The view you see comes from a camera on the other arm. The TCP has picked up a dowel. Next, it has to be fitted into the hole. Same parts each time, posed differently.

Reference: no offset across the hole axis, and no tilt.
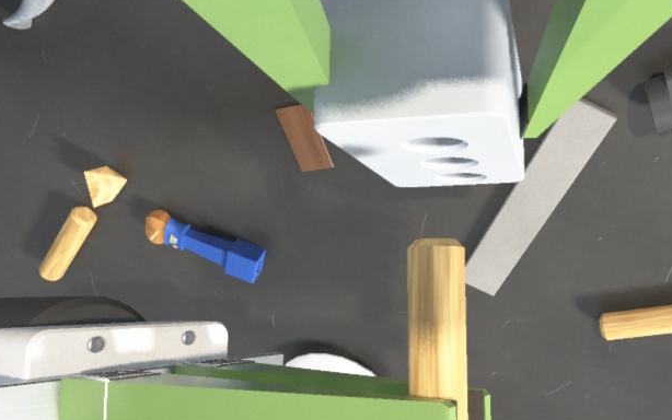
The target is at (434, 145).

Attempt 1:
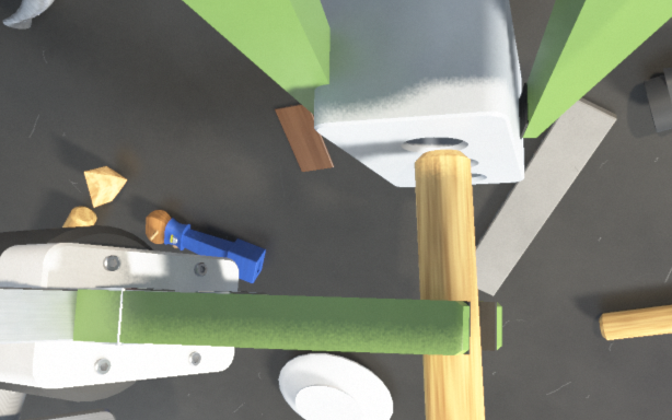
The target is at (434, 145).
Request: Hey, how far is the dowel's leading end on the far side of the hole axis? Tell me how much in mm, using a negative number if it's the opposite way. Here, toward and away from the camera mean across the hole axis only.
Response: -1.1

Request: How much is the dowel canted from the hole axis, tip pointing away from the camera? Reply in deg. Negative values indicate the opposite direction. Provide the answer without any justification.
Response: -1

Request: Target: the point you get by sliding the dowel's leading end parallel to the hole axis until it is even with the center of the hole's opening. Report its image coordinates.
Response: (441, 144)

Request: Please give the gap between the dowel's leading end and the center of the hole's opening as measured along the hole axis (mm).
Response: 2.4 mm

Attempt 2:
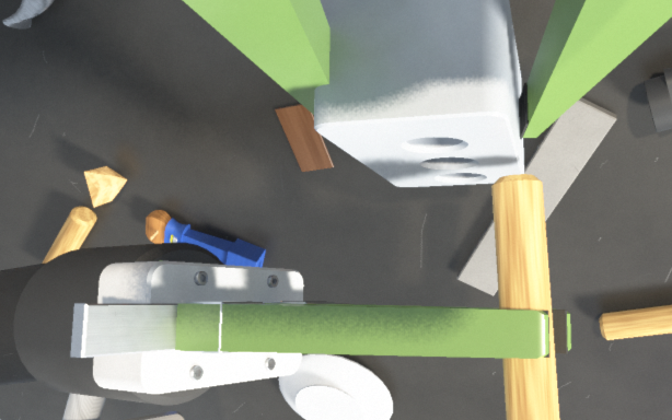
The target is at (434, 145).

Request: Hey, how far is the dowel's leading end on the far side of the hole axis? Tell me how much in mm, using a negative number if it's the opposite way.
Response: 19.3

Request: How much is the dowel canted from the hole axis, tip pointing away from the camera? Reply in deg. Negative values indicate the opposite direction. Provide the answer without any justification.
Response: -1

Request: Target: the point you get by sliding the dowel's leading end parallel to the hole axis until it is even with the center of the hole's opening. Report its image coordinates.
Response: (515, 159)

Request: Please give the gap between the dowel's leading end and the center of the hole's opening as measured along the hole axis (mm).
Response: 5.0 mm

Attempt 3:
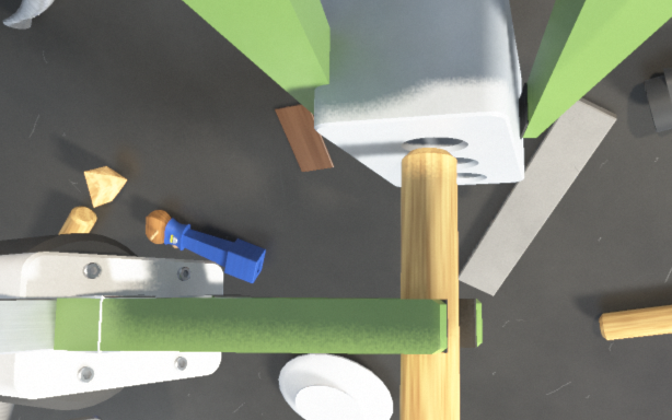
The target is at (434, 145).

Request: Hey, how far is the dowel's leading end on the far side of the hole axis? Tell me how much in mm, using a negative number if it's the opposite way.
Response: 1.0

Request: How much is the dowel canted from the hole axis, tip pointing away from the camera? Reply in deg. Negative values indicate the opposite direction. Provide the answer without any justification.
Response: 3

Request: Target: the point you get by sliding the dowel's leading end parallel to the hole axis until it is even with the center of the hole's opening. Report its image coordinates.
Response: (429, 146)

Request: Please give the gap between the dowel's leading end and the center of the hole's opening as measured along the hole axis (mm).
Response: 1.7 mm

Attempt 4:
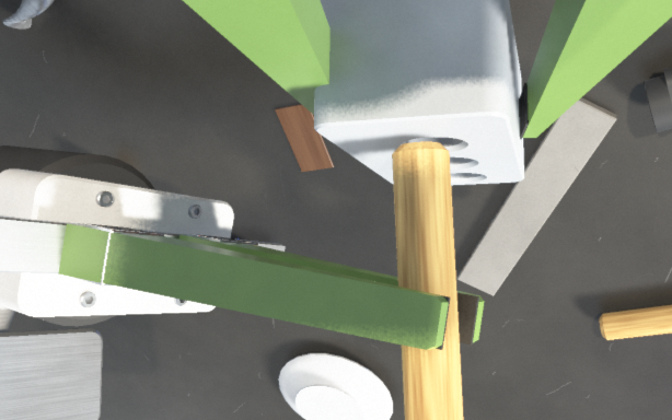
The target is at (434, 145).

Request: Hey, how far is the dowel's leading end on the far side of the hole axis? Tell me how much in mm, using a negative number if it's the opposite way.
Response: -5.0

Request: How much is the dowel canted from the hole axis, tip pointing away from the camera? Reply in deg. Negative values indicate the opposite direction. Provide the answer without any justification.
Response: -5

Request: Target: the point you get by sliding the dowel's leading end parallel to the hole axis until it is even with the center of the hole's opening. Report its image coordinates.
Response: (420, 140)

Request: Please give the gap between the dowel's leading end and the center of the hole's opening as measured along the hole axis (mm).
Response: 1.1 mm

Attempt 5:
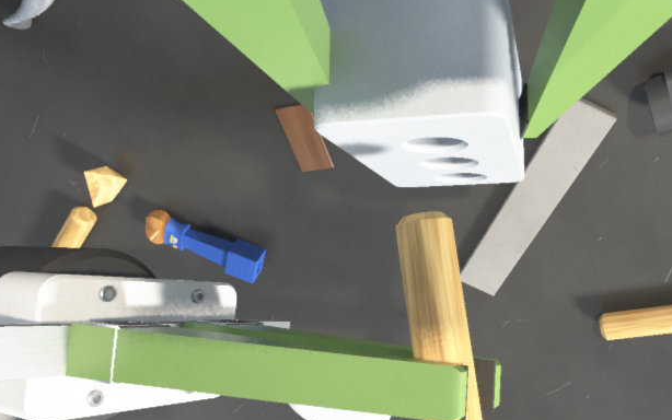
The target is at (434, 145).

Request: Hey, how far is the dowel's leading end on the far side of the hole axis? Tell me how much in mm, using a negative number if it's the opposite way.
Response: -0.6

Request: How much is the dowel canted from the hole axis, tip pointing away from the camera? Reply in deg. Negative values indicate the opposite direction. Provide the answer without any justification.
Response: 1

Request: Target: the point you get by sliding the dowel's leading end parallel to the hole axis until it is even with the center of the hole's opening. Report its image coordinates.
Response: (421, 145)

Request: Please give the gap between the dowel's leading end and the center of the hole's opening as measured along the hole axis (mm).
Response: 17.8 mm

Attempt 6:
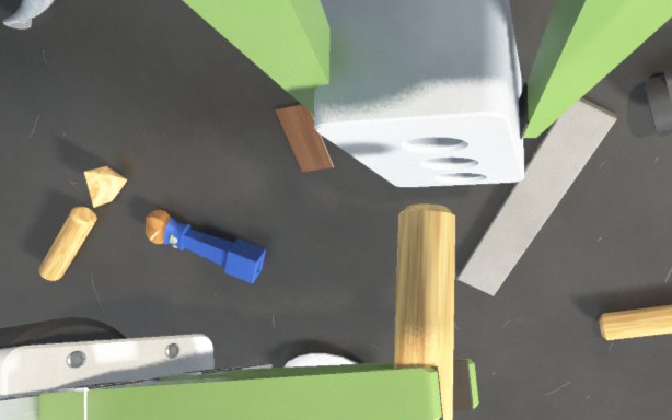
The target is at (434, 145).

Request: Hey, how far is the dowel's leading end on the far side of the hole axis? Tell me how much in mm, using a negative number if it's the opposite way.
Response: -0.8

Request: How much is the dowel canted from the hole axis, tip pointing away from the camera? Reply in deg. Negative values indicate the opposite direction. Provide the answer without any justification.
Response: 3

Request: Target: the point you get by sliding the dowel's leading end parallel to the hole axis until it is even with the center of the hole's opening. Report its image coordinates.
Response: (426, 144)

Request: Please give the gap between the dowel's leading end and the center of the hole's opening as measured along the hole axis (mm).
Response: 15.9 mm

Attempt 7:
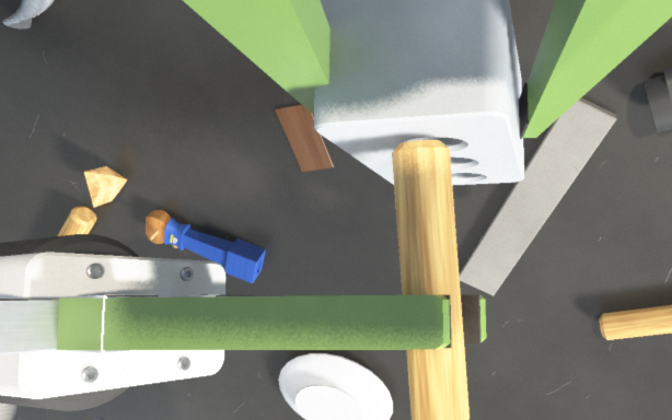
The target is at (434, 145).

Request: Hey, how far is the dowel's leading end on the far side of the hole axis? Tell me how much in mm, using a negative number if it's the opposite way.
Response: -6.3

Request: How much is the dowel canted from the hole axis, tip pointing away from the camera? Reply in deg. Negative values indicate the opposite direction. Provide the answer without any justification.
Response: -7

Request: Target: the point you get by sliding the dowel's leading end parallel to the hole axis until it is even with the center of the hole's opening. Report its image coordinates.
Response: (420, 139)

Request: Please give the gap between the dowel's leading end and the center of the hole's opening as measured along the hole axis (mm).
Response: 0.8 mm
